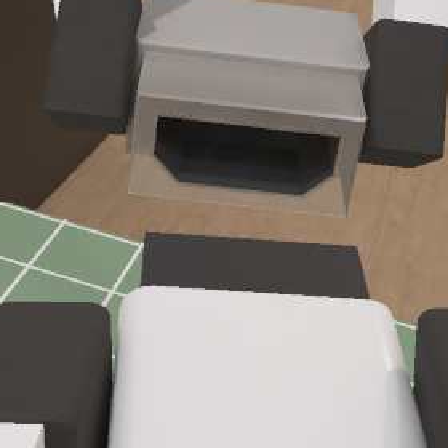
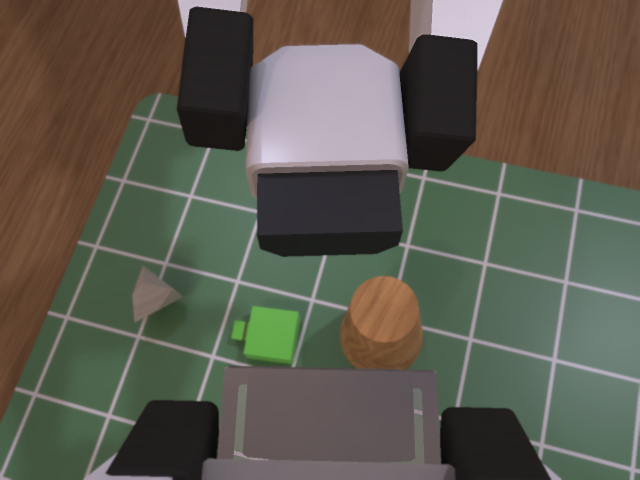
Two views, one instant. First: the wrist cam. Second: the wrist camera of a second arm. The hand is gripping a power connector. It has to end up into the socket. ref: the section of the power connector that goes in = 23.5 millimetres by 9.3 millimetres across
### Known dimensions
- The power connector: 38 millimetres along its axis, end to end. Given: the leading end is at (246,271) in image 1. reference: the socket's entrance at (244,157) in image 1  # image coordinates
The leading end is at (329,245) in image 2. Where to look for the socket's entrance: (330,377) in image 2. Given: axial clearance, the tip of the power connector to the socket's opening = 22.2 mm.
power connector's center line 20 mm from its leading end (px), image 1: (258,403)
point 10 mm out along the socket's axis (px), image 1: (244,200)
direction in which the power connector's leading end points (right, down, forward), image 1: [-0.06, -0.44, 0.89]
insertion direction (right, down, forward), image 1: [-0.01, -0.43, 0.90]
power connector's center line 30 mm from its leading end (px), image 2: (323,96)
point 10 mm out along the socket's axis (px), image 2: (331,313)
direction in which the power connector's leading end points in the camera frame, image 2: [0.03, 0.92, -0.40]
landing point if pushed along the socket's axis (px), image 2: (326,379)
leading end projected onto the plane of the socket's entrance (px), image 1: (247,167)

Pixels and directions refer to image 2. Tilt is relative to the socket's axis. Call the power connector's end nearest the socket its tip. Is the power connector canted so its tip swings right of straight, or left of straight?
Right

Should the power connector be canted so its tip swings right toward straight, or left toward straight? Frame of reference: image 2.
Left

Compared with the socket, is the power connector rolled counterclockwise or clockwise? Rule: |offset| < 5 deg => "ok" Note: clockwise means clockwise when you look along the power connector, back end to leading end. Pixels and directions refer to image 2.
ok

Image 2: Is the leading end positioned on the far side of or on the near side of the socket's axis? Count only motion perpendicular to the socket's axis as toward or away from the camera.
far side

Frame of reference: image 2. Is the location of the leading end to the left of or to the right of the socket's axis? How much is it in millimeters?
0 mm

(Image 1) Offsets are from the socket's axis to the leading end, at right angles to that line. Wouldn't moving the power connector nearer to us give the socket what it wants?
Yes
